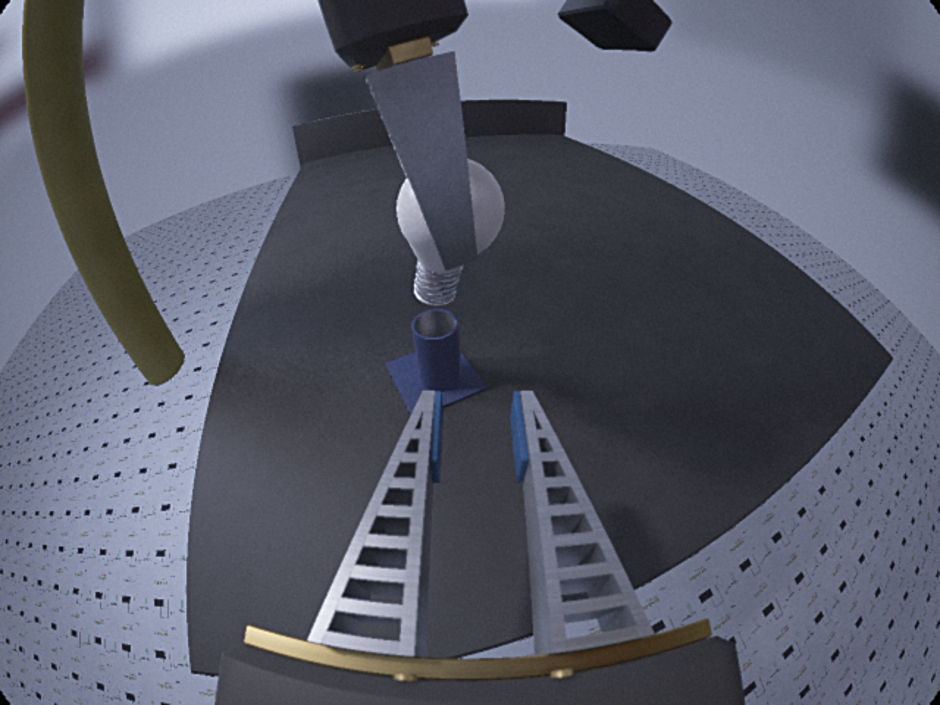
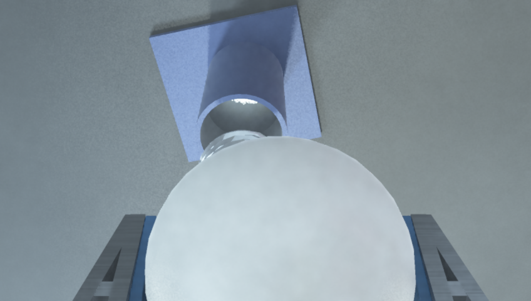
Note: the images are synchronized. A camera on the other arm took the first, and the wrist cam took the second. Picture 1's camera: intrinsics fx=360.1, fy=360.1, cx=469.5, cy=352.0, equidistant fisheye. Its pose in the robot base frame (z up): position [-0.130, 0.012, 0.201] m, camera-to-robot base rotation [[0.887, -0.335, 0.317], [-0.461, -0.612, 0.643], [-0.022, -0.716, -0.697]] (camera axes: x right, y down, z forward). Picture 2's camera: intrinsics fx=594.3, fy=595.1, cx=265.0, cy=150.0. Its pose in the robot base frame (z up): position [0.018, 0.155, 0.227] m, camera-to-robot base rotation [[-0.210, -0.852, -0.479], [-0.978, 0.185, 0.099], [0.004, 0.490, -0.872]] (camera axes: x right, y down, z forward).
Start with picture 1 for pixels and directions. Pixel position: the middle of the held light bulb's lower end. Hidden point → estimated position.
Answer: (434, 292)

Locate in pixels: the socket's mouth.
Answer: (434, 323)

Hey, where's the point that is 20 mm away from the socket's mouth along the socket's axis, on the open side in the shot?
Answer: (432, 298)

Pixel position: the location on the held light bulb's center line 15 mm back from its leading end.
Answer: (438, 273)

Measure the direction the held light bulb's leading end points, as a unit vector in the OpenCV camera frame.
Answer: [-0.20, 0.61, 0.76]

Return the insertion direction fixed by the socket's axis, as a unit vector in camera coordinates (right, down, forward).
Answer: [0.02, 0.72, 0.70]

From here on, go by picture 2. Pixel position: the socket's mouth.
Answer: (241, 136)

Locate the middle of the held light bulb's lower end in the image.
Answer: (239, 170)

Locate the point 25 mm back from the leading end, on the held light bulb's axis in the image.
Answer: (253, 203)

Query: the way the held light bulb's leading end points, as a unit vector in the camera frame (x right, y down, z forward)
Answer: [-0.18, -0.31, 0.93]

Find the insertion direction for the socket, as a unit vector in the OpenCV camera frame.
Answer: [0.00, -0.49, 0.87]

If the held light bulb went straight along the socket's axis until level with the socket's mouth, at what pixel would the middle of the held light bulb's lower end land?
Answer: (242, 131)

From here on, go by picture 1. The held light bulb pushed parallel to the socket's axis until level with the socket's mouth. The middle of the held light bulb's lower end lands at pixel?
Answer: (437, 323)

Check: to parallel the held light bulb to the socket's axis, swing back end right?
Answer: No

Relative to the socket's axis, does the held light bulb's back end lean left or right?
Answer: Right

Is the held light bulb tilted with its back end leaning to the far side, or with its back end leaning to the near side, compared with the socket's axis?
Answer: Near side

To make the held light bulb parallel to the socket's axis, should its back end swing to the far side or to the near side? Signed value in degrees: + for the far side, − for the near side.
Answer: 8.8

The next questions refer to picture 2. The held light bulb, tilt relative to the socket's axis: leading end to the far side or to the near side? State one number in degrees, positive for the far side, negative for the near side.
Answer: 11.4
